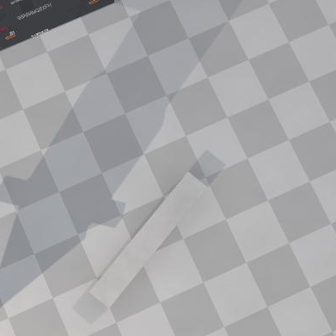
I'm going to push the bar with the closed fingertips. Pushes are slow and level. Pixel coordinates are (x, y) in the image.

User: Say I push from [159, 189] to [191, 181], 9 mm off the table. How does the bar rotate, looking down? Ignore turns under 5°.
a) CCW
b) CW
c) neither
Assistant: b

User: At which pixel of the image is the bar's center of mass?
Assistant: [148, 239]
